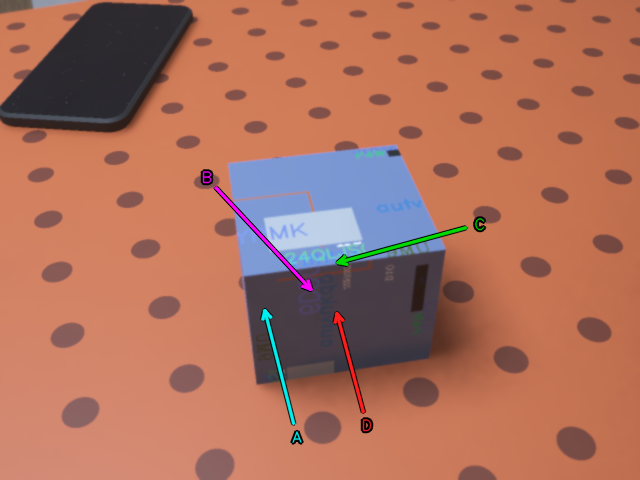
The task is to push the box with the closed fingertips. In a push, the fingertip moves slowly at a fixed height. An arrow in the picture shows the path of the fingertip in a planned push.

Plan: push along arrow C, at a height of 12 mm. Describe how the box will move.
It slides, and turns counterclockwise by about 40° (seen from above).
